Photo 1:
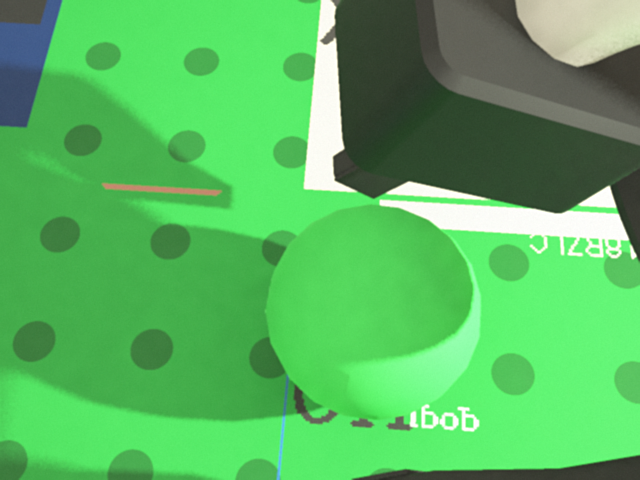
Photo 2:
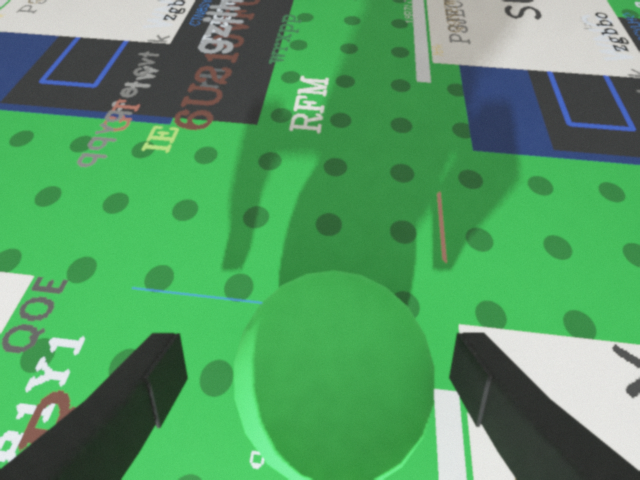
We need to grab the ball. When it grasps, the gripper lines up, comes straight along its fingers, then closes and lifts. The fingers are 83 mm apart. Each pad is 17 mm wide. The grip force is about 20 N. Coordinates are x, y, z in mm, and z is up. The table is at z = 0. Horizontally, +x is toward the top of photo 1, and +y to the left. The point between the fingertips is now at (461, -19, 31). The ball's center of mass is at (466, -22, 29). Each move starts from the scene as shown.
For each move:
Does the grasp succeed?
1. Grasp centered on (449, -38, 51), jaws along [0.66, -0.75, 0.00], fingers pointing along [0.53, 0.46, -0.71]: No.
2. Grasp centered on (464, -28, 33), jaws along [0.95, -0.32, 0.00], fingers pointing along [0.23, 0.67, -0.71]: Yes.
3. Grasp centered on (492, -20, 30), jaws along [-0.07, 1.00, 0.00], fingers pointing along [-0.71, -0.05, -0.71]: No.
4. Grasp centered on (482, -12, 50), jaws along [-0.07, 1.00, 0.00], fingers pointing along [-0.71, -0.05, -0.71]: No.
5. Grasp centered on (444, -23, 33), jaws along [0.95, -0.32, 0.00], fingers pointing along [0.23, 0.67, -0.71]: No.
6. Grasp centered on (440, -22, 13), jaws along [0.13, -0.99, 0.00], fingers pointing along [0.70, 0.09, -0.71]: No.
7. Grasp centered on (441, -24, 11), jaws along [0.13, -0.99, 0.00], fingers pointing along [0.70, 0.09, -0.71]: No.
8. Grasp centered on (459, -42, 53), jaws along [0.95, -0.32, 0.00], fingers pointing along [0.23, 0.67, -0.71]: No.
